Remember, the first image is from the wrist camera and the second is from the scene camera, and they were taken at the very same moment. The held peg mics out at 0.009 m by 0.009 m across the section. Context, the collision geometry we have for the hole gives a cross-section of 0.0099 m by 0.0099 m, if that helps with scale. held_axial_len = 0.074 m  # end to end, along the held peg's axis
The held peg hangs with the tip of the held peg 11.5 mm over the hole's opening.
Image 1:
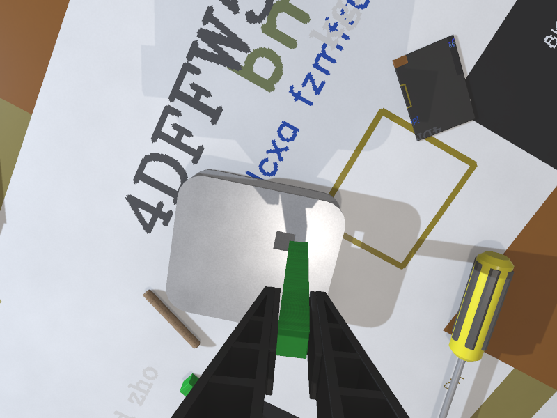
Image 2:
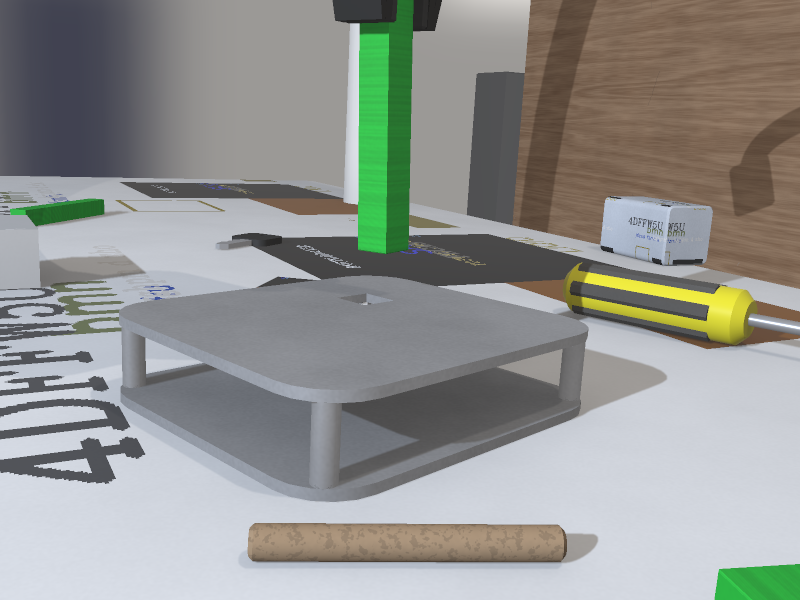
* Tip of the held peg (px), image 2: (383, 250)
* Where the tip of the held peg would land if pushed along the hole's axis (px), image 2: (381, 295)
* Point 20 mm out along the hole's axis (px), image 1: (283, 257)
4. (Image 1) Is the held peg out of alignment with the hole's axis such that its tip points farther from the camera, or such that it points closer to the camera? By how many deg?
Farther, 1°
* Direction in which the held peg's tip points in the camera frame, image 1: [0.07, -0.25, 0.97]
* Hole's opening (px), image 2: (365, 299)
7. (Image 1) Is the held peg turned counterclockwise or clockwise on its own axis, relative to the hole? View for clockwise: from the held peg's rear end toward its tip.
Counterclockwise
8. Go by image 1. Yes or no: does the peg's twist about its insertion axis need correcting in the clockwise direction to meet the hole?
Yes
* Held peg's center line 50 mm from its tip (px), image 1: (294, 302)
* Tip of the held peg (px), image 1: (297, 250)
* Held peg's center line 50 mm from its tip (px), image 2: (386, 41)
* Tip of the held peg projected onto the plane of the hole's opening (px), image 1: (297, 241)
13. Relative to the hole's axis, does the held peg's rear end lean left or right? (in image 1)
Left
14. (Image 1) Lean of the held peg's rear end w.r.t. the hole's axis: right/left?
Left
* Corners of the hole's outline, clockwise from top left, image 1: (276, 230), (295, 234), (291, 252), (273, 248)
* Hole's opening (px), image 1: (284, 241)
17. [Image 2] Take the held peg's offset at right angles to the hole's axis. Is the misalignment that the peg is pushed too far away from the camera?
Yes
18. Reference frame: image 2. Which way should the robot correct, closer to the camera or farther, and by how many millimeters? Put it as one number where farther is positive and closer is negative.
-5.7 mm
